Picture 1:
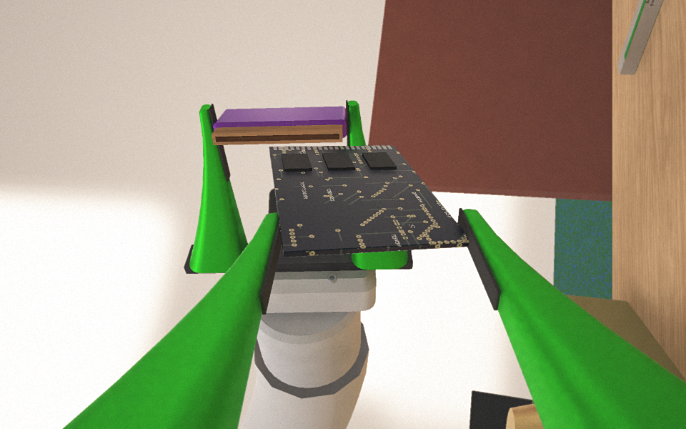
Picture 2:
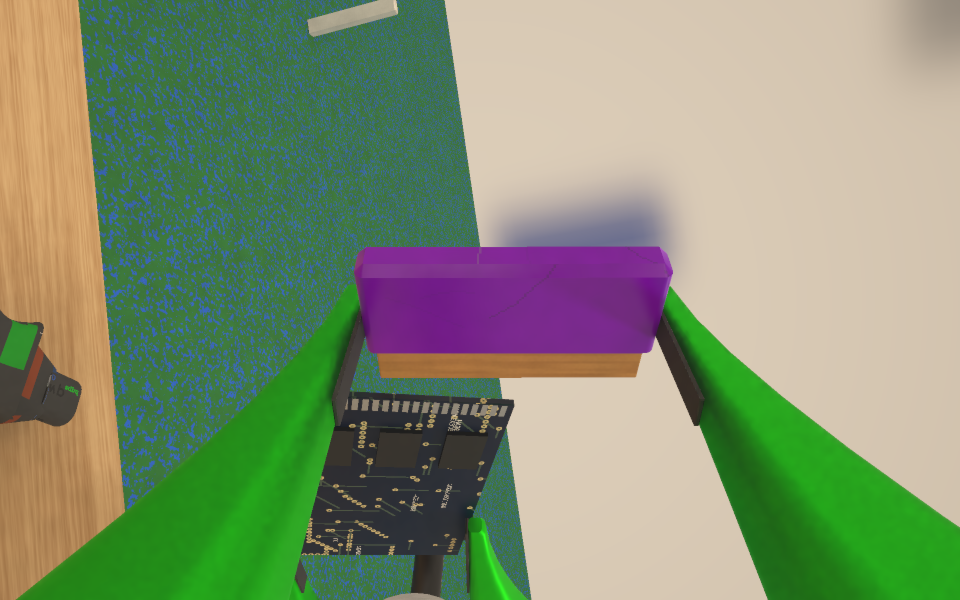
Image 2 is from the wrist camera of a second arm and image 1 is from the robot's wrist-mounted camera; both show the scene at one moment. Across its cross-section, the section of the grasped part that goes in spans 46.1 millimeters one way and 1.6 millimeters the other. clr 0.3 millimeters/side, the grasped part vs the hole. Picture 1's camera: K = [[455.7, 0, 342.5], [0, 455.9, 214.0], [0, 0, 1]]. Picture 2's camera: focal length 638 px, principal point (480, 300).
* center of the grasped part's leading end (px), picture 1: (332, 147)
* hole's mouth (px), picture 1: (277, 137)
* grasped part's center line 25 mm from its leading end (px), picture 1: (345, 175)
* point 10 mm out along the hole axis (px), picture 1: (273, 147)
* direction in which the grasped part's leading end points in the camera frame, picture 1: [-0.19, -0.47, 0.86]
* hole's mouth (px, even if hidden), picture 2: (508, 368)
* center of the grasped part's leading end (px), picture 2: (401, 396)
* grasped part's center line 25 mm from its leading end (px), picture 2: (389, 464)
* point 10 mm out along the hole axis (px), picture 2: (506, 400)
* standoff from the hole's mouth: 6 mm
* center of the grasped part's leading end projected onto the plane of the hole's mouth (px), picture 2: (399, 377)
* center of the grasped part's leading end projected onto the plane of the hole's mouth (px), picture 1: (333, 142)
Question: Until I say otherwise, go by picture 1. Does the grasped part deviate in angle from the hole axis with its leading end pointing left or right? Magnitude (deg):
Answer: 11° left
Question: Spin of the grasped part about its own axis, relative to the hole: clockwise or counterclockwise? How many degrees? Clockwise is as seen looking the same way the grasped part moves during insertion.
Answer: 5° clockwise
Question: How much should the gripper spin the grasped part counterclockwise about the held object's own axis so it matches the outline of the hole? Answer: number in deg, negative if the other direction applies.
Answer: +5
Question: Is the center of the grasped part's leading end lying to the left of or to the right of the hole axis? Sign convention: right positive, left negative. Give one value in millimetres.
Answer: +21
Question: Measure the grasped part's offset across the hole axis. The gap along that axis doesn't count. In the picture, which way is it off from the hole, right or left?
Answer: right
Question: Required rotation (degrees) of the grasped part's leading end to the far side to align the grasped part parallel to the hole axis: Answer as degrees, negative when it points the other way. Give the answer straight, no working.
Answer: -3
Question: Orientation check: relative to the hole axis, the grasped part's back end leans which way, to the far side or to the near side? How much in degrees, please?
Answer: 3° to the near side
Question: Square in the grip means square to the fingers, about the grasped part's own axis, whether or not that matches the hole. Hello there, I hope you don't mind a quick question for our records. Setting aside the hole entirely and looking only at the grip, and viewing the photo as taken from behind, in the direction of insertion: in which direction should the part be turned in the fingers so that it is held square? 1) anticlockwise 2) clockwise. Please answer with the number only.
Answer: 1
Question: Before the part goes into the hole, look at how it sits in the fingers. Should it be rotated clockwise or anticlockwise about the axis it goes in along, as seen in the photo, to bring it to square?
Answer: It should be rotated anticlockwise.
